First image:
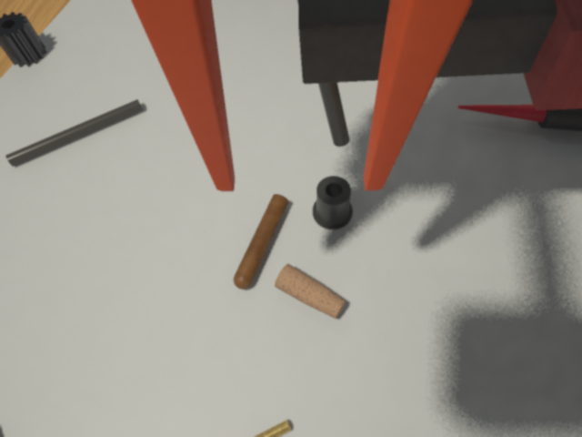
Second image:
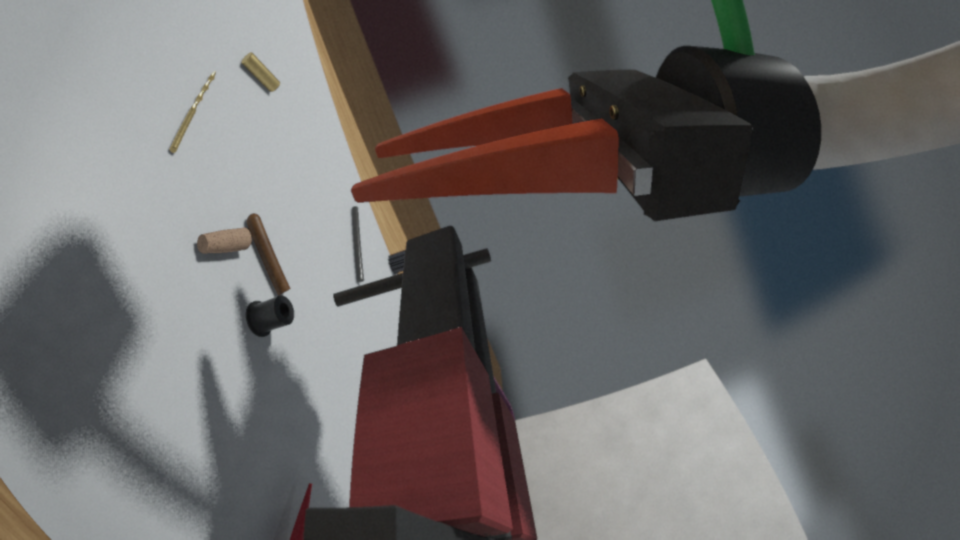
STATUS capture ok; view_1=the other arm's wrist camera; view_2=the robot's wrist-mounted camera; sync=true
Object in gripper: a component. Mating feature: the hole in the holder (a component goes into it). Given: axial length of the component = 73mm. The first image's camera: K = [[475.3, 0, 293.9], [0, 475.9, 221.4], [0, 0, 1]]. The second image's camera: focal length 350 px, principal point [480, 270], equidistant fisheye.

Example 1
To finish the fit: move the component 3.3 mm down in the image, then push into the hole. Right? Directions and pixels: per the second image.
No. That move goes the wrong way. Swing the component's rear end 16.0° towards the camera, pivoting on its leading end. Move the component 3.3 mm up in the image. Then guide it straight in.
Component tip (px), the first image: [341, 140]
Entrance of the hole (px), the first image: [333, 189]
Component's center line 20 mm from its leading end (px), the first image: [331, 99]
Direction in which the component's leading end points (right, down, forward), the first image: [0.25, 0.61, 0.75]
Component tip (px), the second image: [335, 300]
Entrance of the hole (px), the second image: [285, 309]
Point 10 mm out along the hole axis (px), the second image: [299, 304]
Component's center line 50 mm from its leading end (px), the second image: [439, 269]
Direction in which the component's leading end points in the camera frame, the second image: [-0.95, 0.28, -0.14]
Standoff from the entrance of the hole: 31.4 mm
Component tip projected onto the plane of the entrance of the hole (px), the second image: [287, 316]
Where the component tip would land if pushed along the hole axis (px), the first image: [338, 184]

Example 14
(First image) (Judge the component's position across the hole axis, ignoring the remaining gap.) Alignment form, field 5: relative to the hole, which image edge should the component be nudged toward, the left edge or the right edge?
Left edge

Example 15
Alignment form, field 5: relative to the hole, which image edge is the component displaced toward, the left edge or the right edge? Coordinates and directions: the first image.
Right edge
